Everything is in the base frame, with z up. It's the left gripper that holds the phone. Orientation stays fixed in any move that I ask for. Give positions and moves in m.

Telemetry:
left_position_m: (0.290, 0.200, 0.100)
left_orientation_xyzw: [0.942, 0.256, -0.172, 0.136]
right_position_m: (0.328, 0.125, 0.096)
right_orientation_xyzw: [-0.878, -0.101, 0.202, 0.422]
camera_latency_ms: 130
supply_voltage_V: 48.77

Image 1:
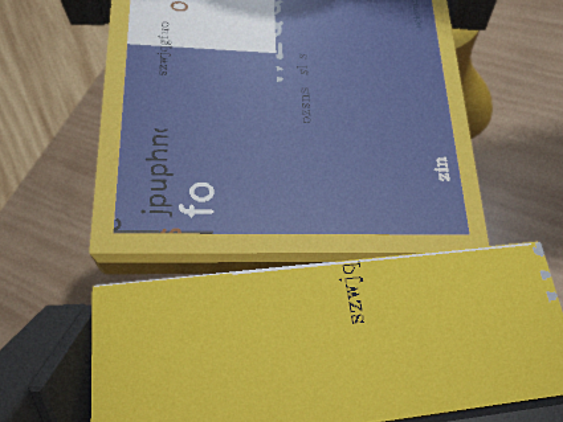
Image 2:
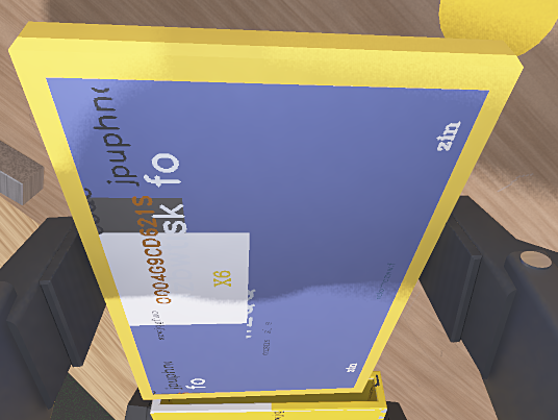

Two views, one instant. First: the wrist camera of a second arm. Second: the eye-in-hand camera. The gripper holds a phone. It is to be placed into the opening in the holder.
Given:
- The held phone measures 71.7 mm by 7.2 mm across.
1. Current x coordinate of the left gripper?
0.290 m
